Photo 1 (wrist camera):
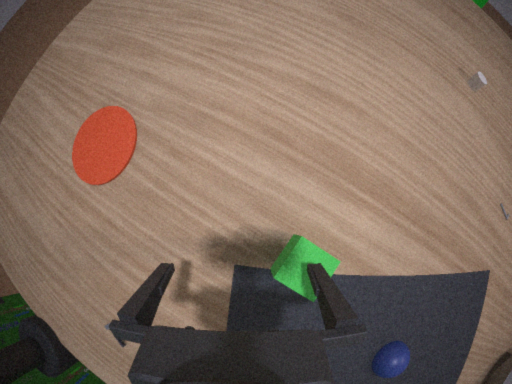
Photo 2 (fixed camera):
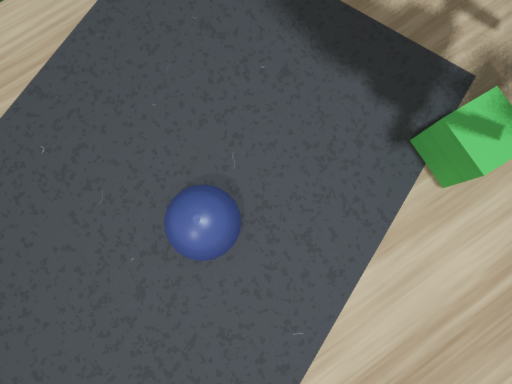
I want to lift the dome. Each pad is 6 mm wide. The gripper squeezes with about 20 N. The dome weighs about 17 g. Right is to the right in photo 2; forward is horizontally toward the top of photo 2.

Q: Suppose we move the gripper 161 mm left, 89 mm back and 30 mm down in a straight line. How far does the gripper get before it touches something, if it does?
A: All the way
